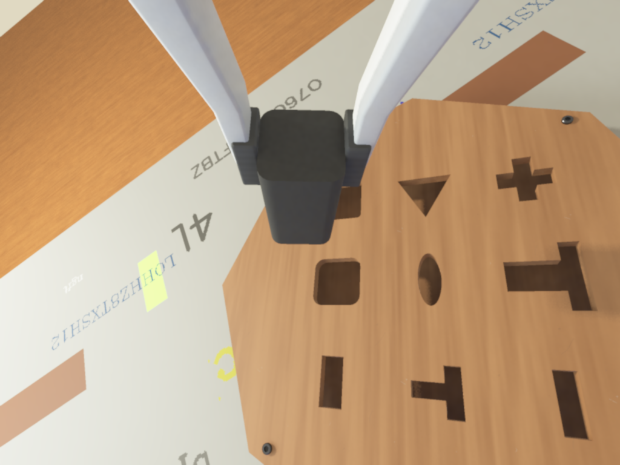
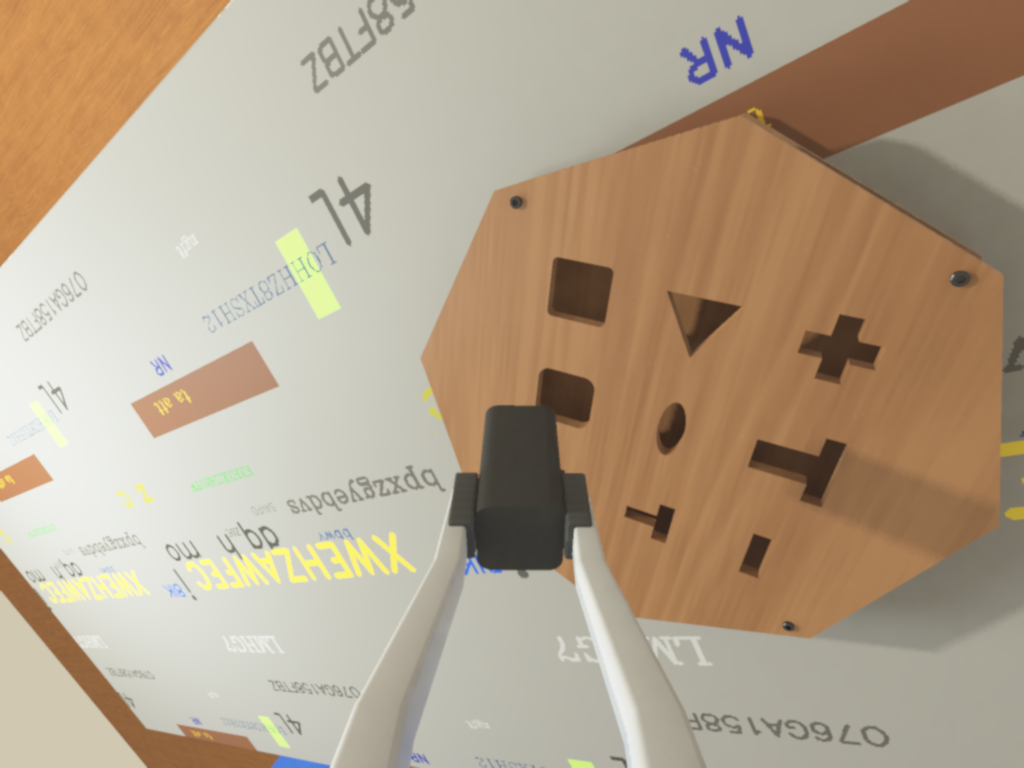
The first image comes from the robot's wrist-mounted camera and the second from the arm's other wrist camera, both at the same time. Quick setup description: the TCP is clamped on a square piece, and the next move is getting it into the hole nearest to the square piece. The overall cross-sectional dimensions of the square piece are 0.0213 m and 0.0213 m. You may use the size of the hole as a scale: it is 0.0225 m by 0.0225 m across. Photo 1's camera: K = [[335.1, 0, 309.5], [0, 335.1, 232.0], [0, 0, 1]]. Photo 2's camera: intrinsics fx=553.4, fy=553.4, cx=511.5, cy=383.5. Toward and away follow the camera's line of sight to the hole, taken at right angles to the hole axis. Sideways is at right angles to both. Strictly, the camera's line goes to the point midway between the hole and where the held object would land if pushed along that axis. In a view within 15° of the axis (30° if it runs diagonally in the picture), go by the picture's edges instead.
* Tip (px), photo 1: [301, 216]
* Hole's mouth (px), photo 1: [336, 281]
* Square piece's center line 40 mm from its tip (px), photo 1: [301, 151]
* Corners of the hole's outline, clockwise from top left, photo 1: [315, 259], [360, 257], [359, 305], [312, 305]
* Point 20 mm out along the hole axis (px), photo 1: [321, 267]
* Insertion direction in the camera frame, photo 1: [0.37, 0.40, 0.84]
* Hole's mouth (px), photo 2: [563, 398]
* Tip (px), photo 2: [520, 434]
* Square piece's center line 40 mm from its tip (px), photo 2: [519, 530]
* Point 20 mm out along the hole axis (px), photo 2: [545, 423]
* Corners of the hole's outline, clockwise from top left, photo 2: [539, 365], [596, 380], [587, 431], [534, 415]
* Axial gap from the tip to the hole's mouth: 46 mm
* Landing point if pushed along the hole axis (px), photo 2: [568, 373]
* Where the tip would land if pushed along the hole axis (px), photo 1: [338, 258]

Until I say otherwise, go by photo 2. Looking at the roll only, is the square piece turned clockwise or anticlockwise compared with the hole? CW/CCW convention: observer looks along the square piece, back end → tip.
Anticlockwise

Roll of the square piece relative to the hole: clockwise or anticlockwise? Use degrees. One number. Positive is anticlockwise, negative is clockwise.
4

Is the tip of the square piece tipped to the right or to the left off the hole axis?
Left

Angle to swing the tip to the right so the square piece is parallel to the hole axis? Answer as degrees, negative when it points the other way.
22

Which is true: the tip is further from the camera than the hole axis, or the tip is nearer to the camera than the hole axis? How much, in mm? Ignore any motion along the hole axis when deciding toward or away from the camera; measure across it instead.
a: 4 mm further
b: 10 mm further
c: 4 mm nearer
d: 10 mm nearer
d

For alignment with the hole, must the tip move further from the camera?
Yes
